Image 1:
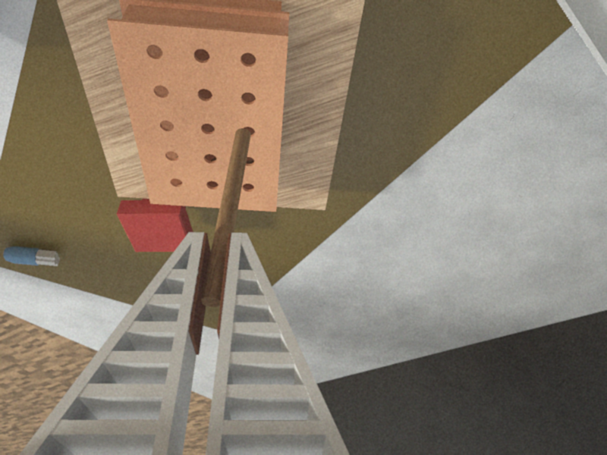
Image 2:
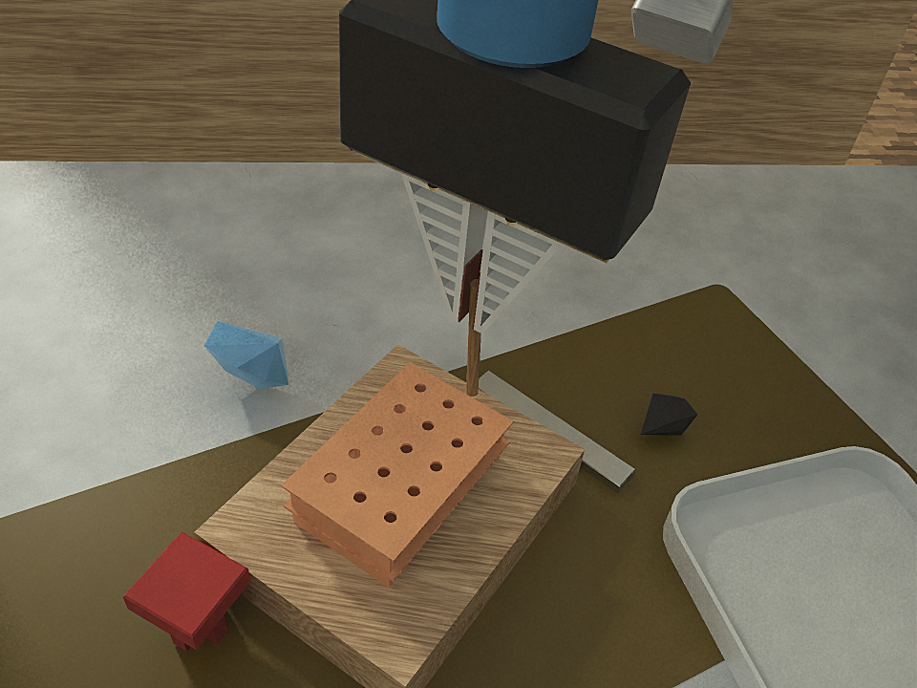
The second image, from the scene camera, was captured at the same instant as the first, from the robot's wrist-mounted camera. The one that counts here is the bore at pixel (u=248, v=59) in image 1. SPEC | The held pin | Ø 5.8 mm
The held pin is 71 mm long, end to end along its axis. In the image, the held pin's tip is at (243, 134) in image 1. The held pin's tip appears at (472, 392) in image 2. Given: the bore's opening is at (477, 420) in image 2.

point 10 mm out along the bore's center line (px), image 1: (246, 74)
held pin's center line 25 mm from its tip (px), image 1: (233, 183)
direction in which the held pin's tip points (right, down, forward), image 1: [0.05, -0.79, 0.61]
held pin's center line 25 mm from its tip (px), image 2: (473, 356)
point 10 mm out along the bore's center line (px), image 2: (478, 408)
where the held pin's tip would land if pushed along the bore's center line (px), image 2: (467, 434)
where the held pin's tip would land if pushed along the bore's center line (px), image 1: (250, 82)
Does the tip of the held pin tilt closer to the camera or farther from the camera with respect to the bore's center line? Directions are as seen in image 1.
closer
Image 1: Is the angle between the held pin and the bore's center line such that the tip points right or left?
right
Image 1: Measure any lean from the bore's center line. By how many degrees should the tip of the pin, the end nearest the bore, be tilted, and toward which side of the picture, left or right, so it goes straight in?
2° to the left
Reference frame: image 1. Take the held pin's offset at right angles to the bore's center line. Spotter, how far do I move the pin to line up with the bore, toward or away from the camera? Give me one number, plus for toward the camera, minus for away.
+10.4 mm
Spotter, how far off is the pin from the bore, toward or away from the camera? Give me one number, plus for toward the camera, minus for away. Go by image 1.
-10.4 mm
